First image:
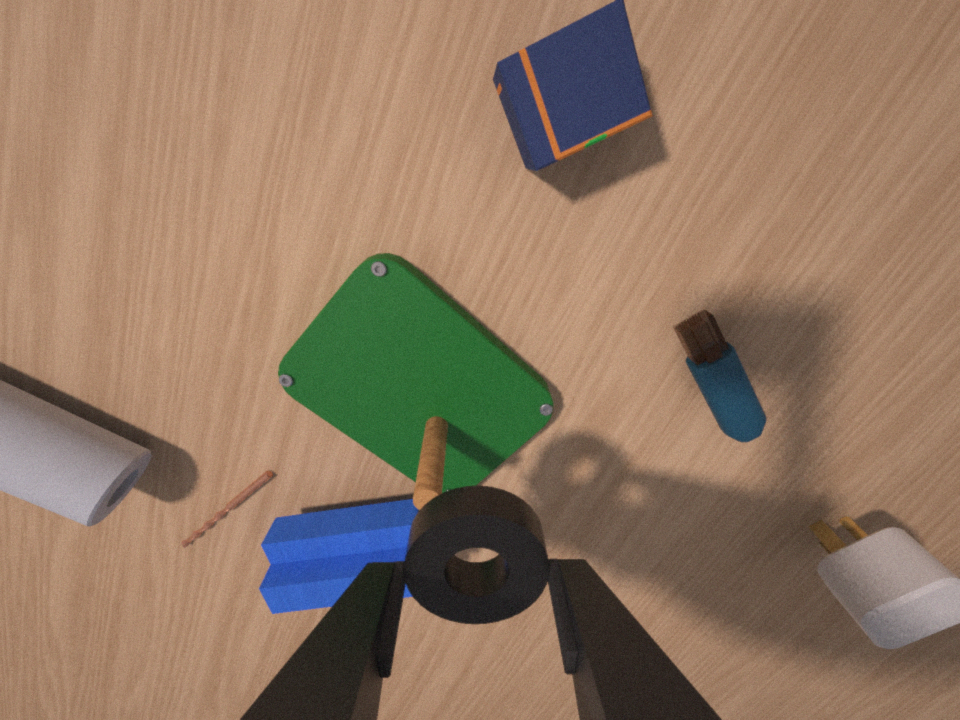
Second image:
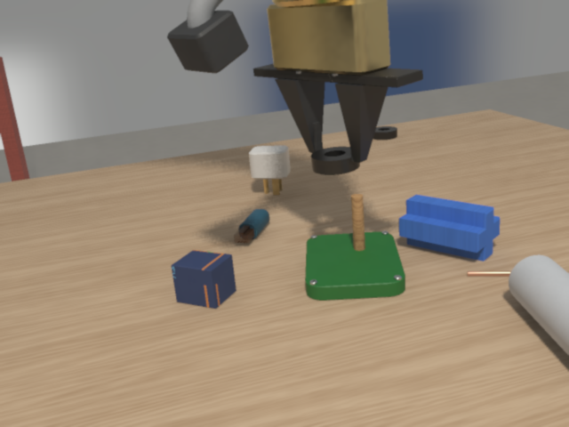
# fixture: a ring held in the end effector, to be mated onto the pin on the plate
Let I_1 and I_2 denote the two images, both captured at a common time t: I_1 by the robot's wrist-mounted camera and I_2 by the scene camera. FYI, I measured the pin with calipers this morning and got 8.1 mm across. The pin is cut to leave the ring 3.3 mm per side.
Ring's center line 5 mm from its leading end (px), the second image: [335, 160]
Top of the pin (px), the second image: [357, 195]
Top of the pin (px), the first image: [426, 500]
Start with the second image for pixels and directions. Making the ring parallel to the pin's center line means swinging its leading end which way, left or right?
Left
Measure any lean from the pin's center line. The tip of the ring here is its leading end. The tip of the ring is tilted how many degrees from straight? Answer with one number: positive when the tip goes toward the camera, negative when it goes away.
-2°
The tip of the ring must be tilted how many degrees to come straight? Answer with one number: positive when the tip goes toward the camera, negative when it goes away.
+2°
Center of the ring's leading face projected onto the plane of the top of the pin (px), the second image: [337, 193]
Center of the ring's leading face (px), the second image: [336, 167]
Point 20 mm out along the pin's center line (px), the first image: [419, 558]
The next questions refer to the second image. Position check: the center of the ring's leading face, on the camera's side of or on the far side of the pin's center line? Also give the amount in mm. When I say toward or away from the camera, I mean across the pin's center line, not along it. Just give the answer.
Far side, 6.8 mm
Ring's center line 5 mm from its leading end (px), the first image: [476, 555]
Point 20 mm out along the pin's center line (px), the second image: [355, 167]
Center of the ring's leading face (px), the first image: [476, 539]
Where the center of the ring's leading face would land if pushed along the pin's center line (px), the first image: [475, 487]
